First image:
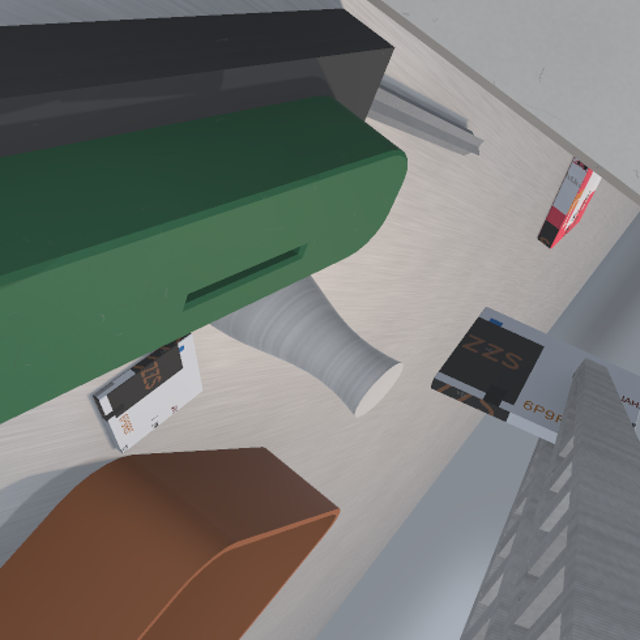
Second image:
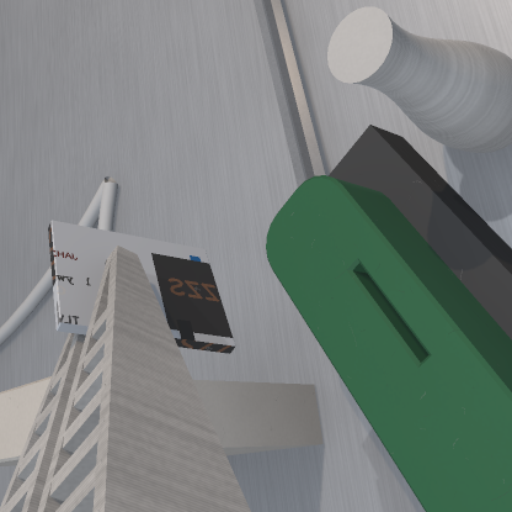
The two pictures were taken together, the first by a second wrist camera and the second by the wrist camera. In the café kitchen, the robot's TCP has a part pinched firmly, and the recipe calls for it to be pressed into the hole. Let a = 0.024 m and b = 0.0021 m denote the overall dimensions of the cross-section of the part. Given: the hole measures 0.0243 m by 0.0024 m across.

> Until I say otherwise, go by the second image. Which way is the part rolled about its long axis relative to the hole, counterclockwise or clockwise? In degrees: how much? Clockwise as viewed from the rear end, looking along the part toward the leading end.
Clockwise, 2°
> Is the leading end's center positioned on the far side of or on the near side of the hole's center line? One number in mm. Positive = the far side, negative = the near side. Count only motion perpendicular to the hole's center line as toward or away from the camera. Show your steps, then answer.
The second image: leading end at [217, 298], hole at [386, 309]
The first image: leading end at [460, 343], hole at [250, 274]
Let g be the gap along the axis, d the offset away from the second image's camera, and s the offset downward in the second image
s ≈ 2.2 mm
In the second image it looks 29.9 mm out along the axis: 0.58 g + 0.82 d - 0.01 s = 29.9
In the first image it looks 30.7 mm out along the axis: 0.91 g + 0.01 d - 0.42 s = 30.7
Solving: g = 34.6 mm, d = 12.0 mm
Answer: 12.0
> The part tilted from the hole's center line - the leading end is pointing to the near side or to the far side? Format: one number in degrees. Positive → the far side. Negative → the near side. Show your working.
If it were straight, the part would be seen about 48° from end-on
It's seen about 62° from end-on
Its rear end leans 62 - 48 = 14° to the far side, so its leading end points to the near side
Answer: -14
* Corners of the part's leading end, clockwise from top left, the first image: [485, 306], [482, 315], [429, 387], [433, 377]
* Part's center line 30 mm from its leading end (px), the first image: [625, 418]
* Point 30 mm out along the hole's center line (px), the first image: [389, 385]
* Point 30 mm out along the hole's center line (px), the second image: [284, 295]
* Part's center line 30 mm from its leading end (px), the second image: [64, 273]
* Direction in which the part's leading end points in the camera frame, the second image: [0.91, 0.20, 0.37]
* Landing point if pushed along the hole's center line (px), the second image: [337, 313]
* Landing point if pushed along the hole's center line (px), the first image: [299, 217]
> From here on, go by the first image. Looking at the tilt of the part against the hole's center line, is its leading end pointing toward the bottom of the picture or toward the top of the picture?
Down
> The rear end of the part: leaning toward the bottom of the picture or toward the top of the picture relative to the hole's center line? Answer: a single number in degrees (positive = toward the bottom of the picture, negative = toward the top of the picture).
-14
